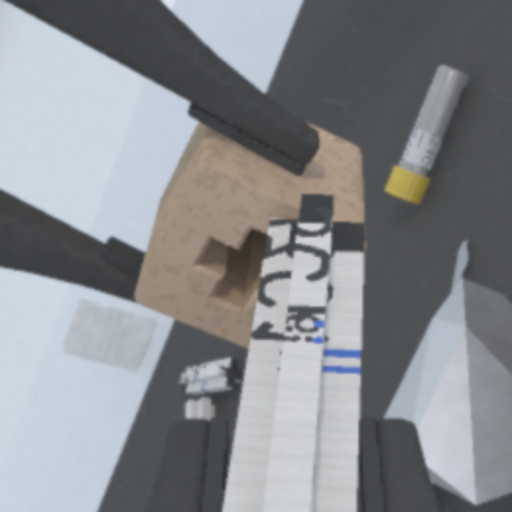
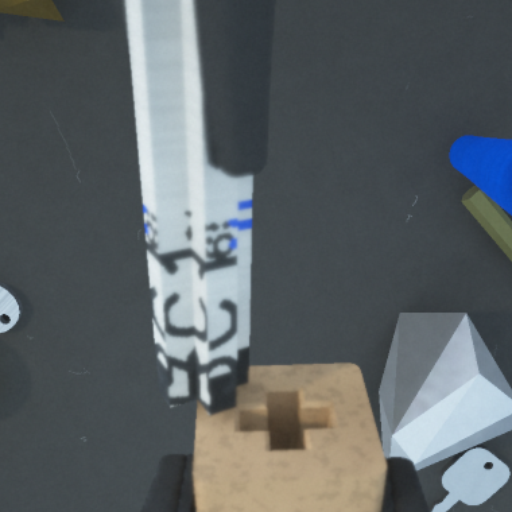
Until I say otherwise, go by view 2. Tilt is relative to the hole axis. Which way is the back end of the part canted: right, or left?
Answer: It's canted right.

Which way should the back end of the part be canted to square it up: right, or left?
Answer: It should be canted left.

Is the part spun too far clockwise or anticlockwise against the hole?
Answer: anticlockwise

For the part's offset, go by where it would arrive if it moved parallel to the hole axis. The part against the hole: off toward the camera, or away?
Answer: away

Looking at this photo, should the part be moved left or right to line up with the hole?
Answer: It should be moved right.

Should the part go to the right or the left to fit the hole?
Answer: It should go to the right.
